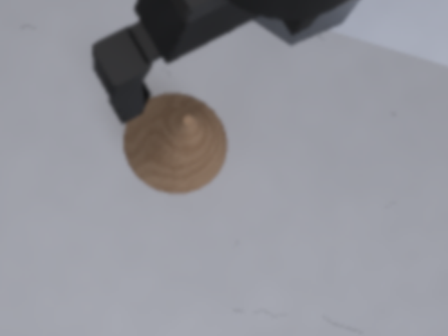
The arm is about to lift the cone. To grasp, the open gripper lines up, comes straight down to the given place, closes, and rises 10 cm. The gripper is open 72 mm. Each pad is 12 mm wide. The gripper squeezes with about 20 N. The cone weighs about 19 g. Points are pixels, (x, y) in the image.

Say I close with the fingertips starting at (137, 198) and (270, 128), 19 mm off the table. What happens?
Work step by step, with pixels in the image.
Way in: clear.
The fingers overlap it by 6 mm from their tips.
They meet a corner or a slope.
That's too steep for friction to hold.
Answer: It slips out as the fingers close.
